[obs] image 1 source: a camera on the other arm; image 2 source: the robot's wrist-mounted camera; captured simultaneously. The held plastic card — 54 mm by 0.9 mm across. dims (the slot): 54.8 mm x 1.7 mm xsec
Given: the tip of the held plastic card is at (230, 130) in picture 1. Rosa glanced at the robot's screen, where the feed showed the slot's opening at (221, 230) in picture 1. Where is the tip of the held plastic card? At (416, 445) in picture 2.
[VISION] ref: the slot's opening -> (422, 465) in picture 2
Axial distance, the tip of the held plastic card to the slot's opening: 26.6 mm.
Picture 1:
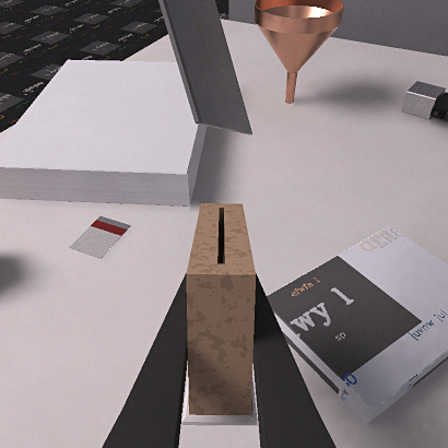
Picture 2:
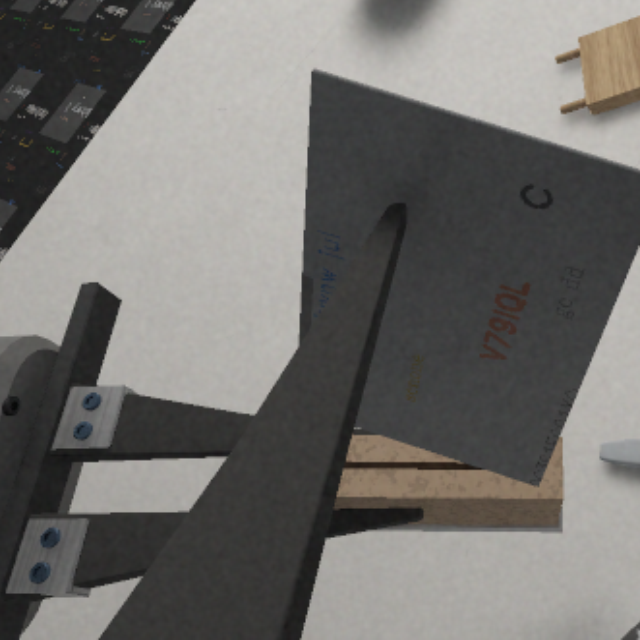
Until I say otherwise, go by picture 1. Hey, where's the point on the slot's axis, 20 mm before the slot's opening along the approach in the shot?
(222, 156)

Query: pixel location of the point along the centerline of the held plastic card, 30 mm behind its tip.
(196, 12)

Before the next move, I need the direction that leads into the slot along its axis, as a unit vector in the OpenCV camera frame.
[-0.01, 0.94, 0.34]

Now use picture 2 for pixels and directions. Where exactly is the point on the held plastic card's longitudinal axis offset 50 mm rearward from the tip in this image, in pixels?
(451, 288)

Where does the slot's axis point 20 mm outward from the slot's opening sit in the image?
(414, 444)

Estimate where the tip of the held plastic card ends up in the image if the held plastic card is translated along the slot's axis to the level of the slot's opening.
(428, 474)

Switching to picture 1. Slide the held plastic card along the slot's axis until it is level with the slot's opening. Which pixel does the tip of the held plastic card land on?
(228, 228)

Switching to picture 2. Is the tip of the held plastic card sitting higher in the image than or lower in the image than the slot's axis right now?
Lower

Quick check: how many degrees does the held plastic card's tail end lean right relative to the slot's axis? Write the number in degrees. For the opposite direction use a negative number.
11

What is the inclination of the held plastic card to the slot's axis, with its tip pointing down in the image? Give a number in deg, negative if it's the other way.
17

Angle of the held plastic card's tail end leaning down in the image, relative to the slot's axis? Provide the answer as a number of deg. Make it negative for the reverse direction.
-17

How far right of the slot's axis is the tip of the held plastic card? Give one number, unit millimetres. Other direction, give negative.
1

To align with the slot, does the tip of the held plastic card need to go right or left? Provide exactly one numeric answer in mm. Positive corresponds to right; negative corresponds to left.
-1

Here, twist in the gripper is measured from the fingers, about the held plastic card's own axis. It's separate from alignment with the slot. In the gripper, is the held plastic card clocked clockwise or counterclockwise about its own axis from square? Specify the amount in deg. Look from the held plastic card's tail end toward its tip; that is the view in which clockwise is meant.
Clockwise, 13°

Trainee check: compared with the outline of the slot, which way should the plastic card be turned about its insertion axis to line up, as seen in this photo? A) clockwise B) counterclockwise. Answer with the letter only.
B

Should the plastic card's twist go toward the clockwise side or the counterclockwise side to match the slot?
counterclockwise

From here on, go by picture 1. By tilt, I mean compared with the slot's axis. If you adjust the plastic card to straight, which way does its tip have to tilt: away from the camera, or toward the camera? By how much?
Away from the camera, 11 degrees

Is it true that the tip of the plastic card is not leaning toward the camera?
No
